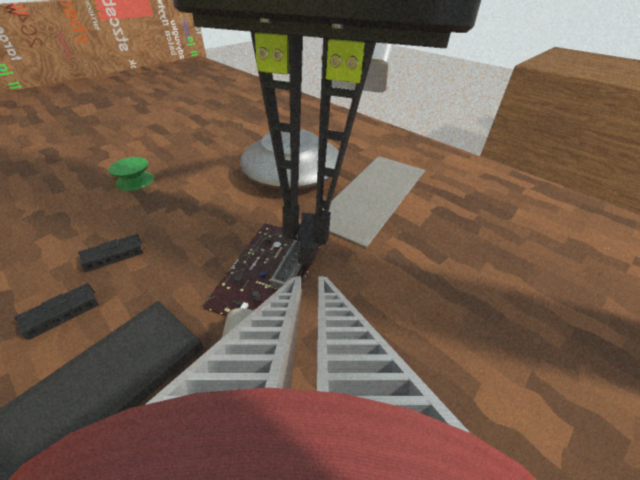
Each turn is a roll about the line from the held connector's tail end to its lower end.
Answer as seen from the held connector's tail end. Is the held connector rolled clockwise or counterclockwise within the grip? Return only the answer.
Counterclockwise
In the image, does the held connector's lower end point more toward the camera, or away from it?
Away
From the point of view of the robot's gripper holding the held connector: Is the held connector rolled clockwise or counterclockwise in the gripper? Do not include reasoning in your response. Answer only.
Counterclockwise
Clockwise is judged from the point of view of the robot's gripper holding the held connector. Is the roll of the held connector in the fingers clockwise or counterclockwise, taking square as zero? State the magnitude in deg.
Counterclockwise, 19.9 degrees
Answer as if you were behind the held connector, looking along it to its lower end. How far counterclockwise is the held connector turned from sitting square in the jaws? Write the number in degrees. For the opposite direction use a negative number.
+19.9
